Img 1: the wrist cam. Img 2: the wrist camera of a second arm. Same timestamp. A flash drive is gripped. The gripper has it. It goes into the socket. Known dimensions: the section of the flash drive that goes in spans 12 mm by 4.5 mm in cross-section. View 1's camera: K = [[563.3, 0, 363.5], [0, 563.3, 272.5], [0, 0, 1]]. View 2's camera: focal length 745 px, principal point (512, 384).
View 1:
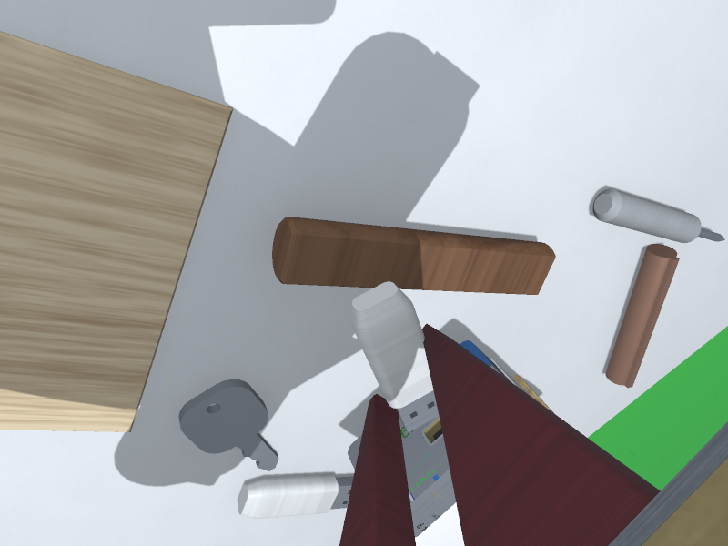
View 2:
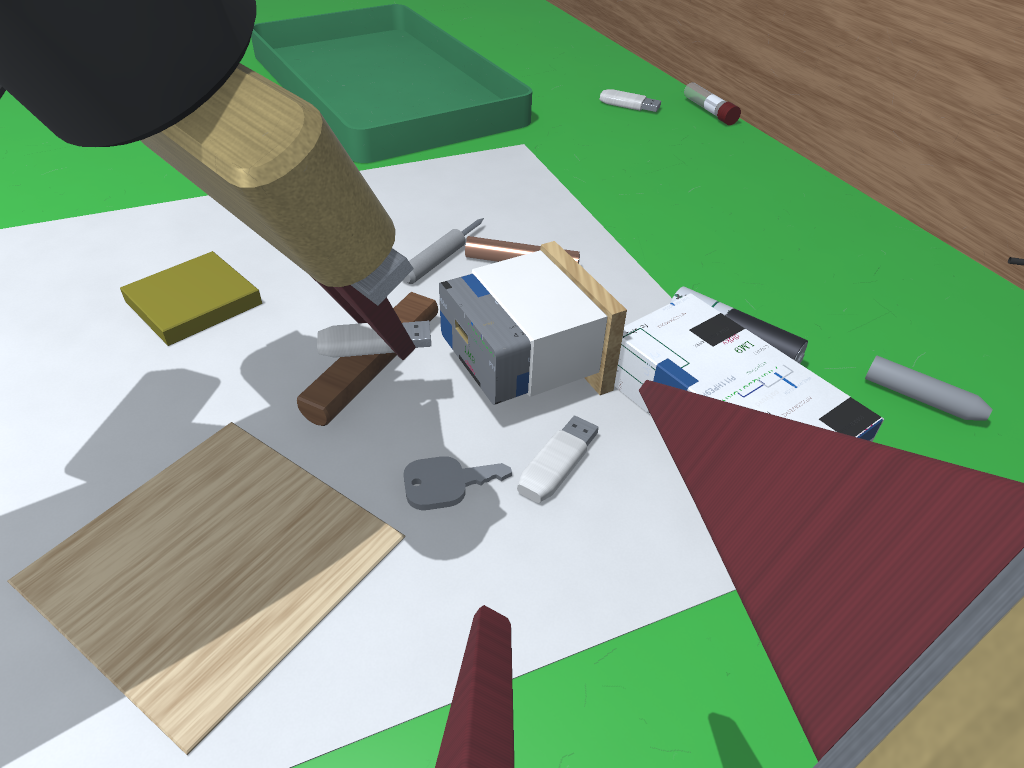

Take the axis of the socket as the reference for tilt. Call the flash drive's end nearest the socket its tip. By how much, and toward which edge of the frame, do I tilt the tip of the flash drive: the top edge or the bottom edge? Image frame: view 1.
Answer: 20° toward the top edge
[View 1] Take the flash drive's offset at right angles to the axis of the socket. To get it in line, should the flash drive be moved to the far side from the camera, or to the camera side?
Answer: To the far side from the camera, 4.1 mm.
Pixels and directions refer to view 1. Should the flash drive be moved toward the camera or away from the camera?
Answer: away from the camera
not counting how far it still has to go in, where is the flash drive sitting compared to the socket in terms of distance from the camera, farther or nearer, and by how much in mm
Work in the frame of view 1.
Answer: nearer, 4.1 mm
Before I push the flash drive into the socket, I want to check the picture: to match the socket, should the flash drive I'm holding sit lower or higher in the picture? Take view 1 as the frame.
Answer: higher
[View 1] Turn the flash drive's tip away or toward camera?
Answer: toward
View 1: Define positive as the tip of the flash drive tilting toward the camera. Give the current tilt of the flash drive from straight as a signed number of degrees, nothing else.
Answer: -5
